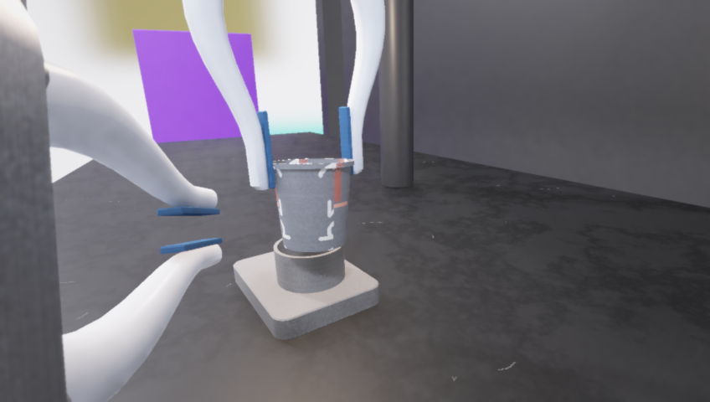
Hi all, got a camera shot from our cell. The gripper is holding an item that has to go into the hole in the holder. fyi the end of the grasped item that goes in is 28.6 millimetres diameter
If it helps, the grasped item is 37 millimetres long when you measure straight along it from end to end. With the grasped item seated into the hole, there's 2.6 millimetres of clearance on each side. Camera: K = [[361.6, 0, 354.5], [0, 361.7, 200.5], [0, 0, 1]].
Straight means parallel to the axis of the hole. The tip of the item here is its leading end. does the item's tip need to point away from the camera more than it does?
yes

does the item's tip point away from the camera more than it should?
no

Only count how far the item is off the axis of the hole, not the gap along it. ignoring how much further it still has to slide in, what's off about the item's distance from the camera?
it's too close

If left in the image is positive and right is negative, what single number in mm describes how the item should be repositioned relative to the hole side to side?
+3 mm

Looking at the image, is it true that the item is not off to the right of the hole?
No

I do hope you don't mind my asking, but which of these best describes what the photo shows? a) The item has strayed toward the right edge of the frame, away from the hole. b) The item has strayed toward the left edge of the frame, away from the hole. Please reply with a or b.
a

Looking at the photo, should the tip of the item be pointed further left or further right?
It should be pointed further right.

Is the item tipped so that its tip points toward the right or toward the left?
Its tip points toward the left.

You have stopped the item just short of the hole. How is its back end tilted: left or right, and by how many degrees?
Right, 1.8°
